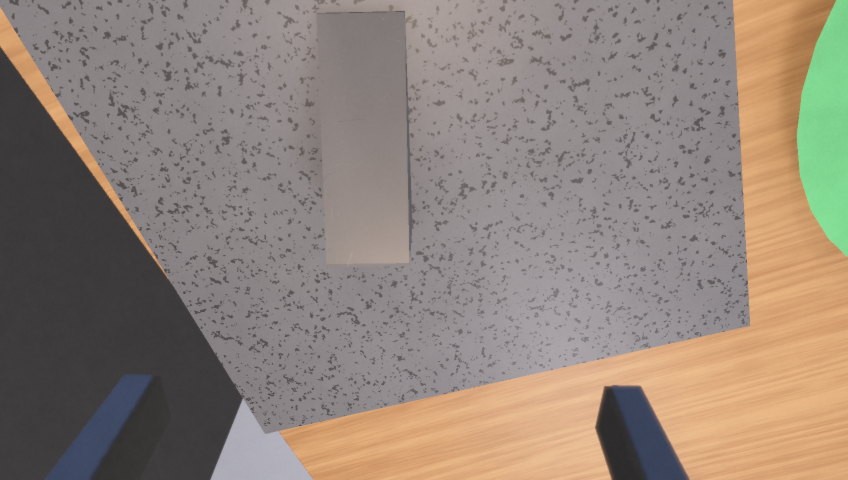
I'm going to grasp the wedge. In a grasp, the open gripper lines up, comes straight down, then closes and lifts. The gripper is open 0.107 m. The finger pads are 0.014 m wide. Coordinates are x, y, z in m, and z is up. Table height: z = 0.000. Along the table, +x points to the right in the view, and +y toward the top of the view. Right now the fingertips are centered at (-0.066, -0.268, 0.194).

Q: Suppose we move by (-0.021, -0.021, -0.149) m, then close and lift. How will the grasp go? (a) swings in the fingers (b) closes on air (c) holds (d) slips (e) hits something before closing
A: b
